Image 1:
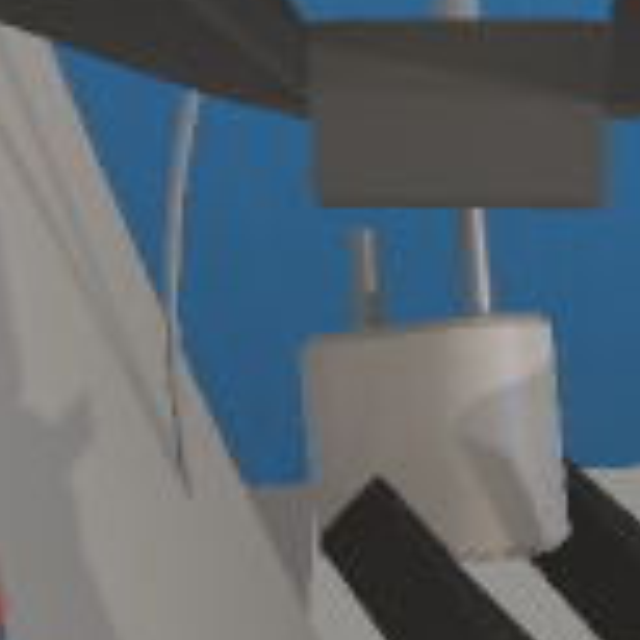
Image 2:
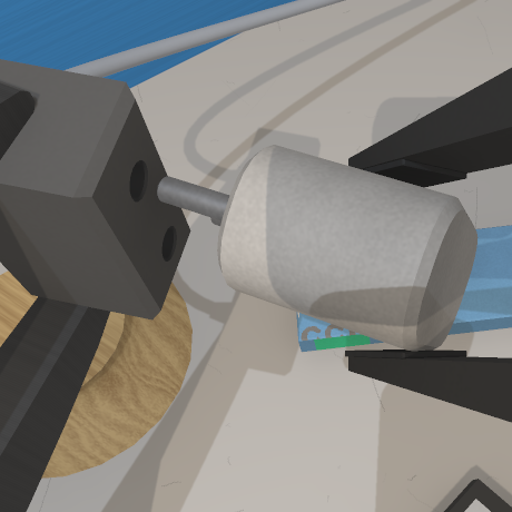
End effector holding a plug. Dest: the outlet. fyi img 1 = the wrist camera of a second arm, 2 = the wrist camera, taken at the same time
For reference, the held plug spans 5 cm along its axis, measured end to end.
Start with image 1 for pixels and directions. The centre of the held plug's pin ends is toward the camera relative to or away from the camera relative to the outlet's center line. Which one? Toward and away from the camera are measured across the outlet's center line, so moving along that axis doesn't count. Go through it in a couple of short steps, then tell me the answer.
Image 1: tip at [413, 217], outlet at [452, 205]
Image 2: tip at [190, 201], outlet at [155, 214]
Let g be the gap along the axis, d the offset away from image 1's camera, and s the offset to the right in image 1
s ≈ -5.5 mm
In image 1 it looks 1.8 mm out along the axis: 1.0 g - 0.04 d = 1.8
In image 2 it looks -3.6 mm across the axis (down is positive): -0.81 d - 0.59 s = -3.6
Solving: g = 2.1 mm, d = 8.5 mm
Final answer: away

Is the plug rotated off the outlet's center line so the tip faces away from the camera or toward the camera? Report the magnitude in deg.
away, 12 degrees

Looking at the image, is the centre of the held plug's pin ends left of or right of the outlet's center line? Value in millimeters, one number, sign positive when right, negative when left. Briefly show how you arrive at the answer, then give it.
Tip at [413, 217], outlet at [452, 205]
Gap along the axis ≈ 2.2 mm
Pushed straight in, it lands at [413, 202]
Its miss has a component of 38.1 px left
Scale that way ≈ 6.93 px/mm
Offset = 38.1 / 6.93 = 5.5 mm
Final answer: -5.5

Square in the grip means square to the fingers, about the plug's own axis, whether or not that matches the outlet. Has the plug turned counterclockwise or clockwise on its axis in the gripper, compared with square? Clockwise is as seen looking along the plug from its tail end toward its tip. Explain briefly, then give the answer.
Across its tip, its midline runs from [349, 229] to [482, 205]
Square in the fingers, that would run from [352, 229] to [479, 205]
So it's rolled about 3° clockwise
Final answer: clockwise

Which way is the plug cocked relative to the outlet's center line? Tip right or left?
left

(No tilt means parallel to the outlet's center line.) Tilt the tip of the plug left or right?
Right

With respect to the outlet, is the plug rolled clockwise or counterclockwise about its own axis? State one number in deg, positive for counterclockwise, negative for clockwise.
24

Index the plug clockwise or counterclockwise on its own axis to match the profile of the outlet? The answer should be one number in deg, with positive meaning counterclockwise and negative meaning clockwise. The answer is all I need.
-24
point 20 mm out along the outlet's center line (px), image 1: [451, 345]
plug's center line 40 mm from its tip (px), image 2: [395, 266]
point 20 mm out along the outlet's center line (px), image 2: [270, 237]
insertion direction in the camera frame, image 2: [-0.98, -0.20, 0.07]
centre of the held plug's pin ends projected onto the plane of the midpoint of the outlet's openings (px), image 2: [179, 199]

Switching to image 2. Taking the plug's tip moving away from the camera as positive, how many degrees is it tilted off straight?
11°

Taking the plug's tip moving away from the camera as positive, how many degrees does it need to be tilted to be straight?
-11°
